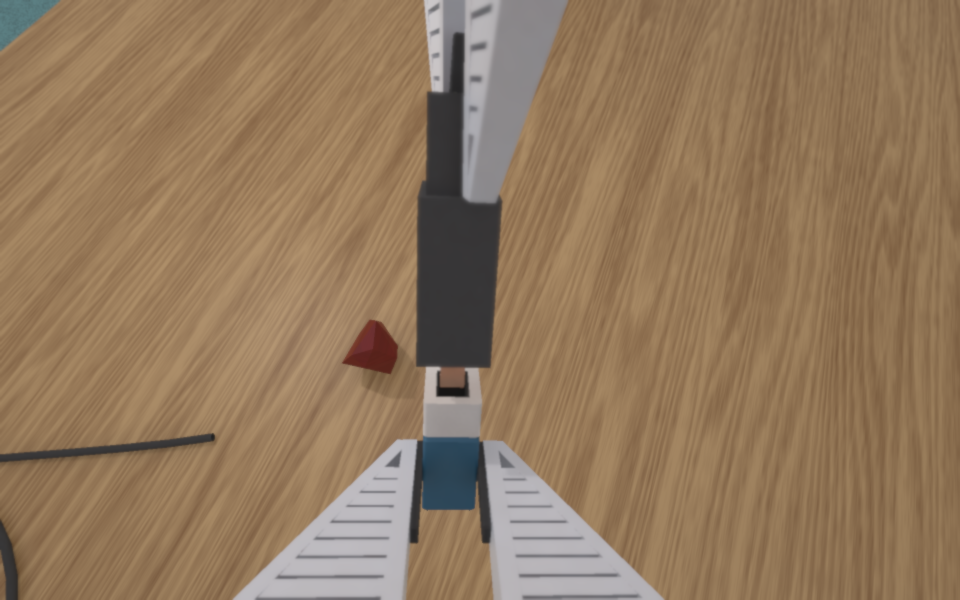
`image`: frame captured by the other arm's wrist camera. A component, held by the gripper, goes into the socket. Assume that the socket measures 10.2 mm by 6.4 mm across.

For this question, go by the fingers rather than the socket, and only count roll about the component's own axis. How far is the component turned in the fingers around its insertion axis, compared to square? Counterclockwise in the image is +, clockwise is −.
-11°

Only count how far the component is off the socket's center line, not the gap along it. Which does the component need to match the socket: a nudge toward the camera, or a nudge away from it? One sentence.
It needs a nudge away from the camera.
